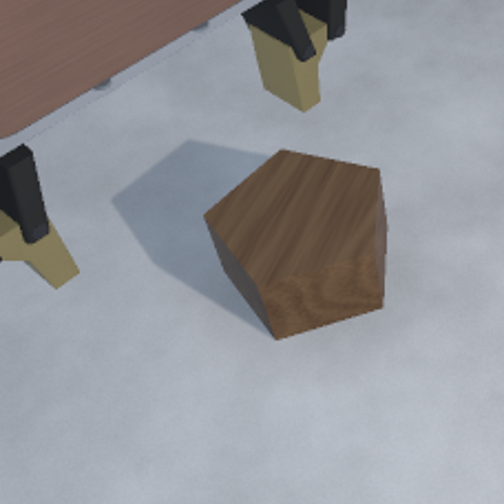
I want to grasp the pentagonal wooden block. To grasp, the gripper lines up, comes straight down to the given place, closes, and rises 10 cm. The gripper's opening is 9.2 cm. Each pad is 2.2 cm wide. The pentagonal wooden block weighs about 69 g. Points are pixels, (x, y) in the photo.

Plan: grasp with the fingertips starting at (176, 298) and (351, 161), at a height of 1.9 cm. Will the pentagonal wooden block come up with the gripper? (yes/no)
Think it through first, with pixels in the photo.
Way in: clear.
The fingers overlap it by 1.7 cm from their tips.
Width at the pads: 5.7 cm
Once gripped, the pads press on it about 20° from head-on.
Weight: about 69 g
Center of mass: (307, 240), 1.7 cm horizontally from the middle of where it's gripped
The pads can hold that.
Answer: yes
